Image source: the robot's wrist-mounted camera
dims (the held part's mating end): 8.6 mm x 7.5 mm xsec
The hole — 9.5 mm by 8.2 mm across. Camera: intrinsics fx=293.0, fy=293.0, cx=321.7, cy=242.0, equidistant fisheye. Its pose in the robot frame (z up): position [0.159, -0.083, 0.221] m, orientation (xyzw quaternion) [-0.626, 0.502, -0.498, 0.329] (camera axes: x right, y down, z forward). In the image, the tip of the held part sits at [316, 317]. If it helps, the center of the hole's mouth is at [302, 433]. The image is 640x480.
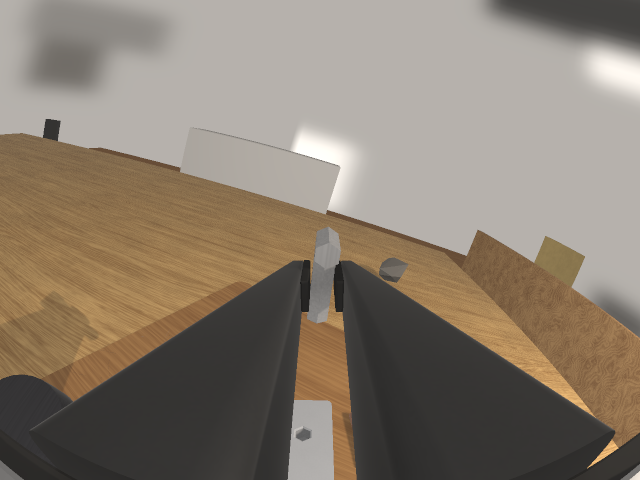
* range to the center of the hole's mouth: 17.7 cm

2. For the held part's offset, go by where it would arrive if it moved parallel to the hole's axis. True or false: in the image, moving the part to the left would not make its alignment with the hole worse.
True

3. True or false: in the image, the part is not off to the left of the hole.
True

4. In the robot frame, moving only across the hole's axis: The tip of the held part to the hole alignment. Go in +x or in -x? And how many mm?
7 mm +x

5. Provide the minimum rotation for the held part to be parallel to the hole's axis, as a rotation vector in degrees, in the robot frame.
[-7, 4, -1]

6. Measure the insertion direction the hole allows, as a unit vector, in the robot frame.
[0.00, -0.29, -0.96]
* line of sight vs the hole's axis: 35°
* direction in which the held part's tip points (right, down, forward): [-0.12, 0.92, 0.36]

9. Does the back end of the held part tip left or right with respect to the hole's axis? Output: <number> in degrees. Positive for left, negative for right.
-7

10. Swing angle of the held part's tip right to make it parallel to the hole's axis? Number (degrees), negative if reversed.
7
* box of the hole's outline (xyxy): [295, 427, 310, 439]
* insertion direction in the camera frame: [0.00, 0.95, 0.30]
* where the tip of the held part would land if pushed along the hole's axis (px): [318, 443]
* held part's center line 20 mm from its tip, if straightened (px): [316, 269]

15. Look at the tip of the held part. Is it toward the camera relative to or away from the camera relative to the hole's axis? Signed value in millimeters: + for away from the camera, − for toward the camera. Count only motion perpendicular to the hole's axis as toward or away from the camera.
-7

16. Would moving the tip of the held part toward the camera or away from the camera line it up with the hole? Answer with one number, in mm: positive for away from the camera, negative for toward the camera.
7
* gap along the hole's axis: 85 mm

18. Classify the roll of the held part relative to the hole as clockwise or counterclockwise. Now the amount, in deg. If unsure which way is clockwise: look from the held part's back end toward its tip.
0°

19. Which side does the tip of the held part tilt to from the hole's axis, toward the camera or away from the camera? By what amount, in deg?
4° away
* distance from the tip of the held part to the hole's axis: 11 mm
